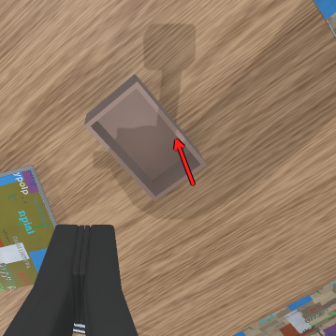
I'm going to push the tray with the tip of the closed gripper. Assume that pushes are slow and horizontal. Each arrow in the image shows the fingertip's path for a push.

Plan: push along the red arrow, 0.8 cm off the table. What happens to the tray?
It slides, and turns counterclockwise by about 20° (seen from above).
